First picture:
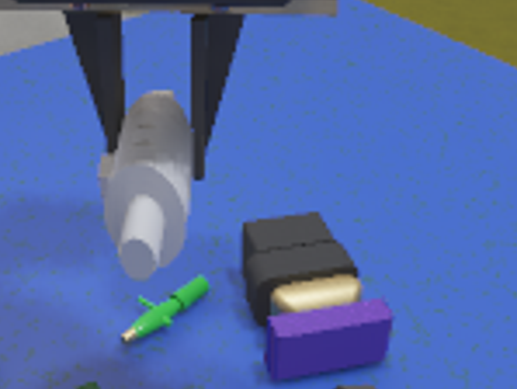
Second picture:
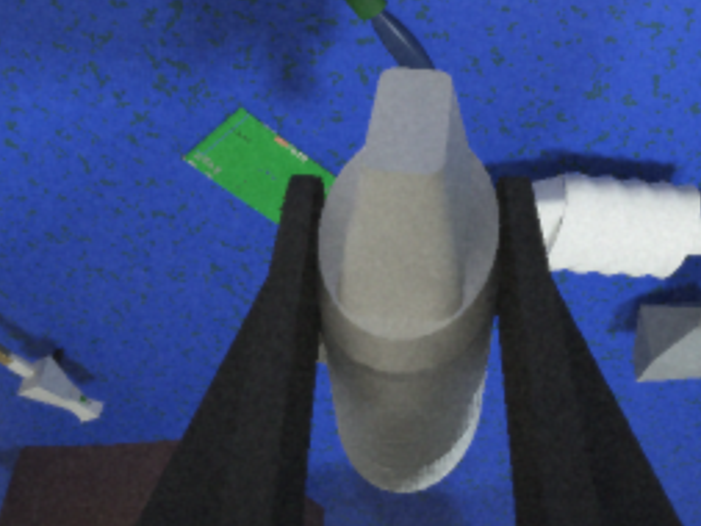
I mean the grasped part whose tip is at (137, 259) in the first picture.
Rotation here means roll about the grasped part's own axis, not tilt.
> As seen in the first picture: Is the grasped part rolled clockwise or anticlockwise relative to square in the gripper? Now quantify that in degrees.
anticlockwise, 5.6 degrees
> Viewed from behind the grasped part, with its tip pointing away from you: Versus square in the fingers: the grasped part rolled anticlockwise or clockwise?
clockwise
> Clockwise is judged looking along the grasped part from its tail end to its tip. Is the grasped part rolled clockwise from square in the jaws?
yes
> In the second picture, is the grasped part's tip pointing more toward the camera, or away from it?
away
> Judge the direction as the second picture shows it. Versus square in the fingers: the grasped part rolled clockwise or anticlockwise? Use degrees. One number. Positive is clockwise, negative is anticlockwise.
5.6
